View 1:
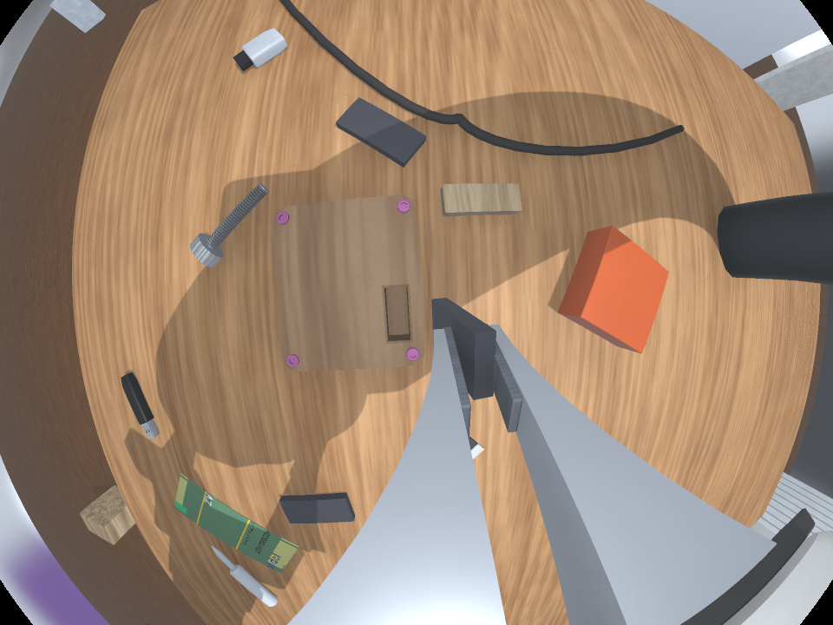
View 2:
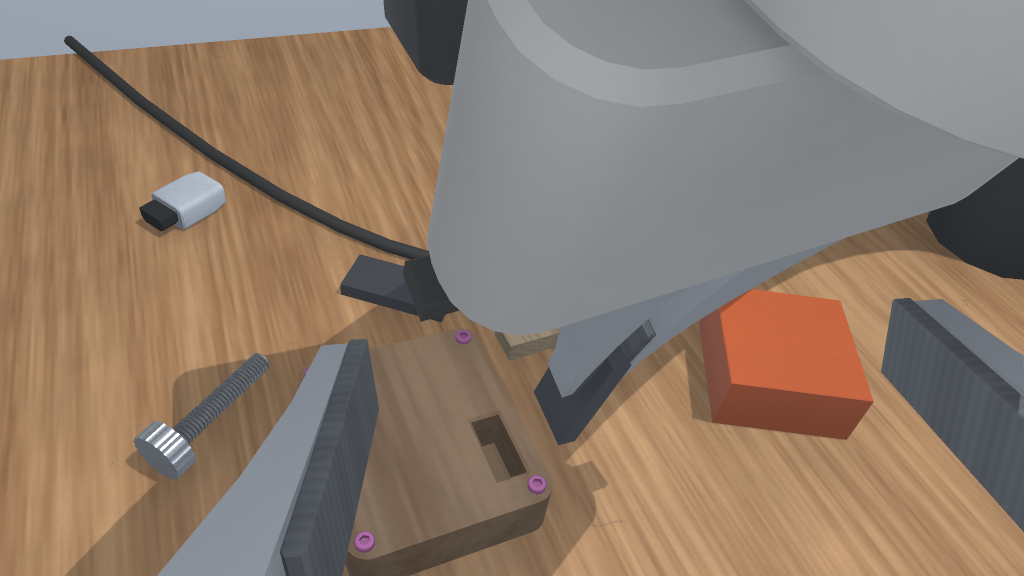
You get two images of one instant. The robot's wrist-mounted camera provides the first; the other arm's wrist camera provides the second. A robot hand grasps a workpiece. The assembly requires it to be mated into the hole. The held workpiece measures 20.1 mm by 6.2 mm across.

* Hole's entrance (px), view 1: [397, 314]
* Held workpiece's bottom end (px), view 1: [439, 322]
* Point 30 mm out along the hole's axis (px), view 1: [397, 322]
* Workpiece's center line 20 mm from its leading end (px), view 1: [455, 338]
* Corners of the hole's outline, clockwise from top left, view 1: [384, 287], [407, 286], [410, 340], [387, 341]
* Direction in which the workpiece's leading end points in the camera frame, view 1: [-0.20, -0.24, 0.95]
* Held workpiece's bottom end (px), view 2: [553, 416]
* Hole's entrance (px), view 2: [498, 444]
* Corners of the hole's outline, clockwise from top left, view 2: [471, 420], [498, 412], [527, 470], [498, 479]
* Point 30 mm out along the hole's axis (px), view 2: [507, 389]
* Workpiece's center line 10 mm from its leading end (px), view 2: [564, 400]
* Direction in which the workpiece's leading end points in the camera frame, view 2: [-0.28, 0.62, 0.73]
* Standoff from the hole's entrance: 12.7 mm
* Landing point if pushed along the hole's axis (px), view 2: [548, 438]
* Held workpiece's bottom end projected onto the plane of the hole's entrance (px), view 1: [436, 319]

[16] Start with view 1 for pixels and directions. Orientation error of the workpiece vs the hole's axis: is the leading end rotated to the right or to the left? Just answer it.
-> Left

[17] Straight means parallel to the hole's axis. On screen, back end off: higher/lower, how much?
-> Lower, 9°

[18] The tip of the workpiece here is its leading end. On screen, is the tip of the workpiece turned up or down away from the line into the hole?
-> up

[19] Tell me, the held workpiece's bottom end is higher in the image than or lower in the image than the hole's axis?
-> Lower

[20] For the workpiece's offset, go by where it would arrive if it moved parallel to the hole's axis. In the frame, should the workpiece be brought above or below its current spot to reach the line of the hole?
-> Above

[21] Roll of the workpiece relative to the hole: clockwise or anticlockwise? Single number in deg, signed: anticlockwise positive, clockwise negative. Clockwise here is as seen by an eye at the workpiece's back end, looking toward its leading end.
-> 1

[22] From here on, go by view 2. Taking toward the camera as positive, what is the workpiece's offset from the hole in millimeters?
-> -6.7 mm

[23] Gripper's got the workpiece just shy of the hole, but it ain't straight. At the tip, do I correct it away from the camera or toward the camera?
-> Toward

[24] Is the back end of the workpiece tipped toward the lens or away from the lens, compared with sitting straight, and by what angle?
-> Toward the lens, 4°
